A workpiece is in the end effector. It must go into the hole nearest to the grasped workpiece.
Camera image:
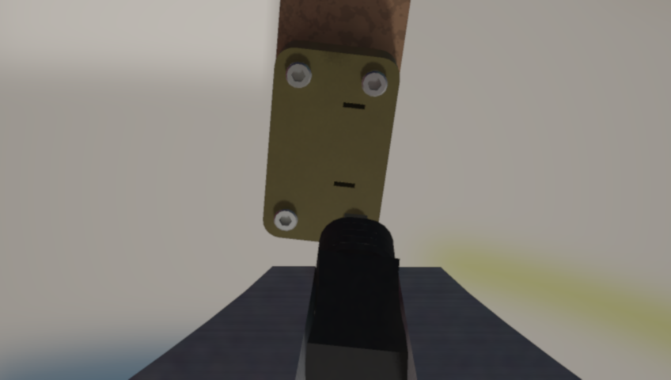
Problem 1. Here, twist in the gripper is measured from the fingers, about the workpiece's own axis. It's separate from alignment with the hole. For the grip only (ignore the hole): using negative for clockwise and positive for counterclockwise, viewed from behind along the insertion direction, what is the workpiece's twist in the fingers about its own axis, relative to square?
-6.4°
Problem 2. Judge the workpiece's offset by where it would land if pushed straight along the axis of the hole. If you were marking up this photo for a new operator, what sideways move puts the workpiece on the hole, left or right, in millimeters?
Left, 2.5 mm
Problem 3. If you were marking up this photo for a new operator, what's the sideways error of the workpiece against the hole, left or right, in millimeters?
Right, 2.5 mm
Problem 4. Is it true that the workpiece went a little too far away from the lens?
No
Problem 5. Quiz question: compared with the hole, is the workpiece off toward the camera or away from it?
Toward it
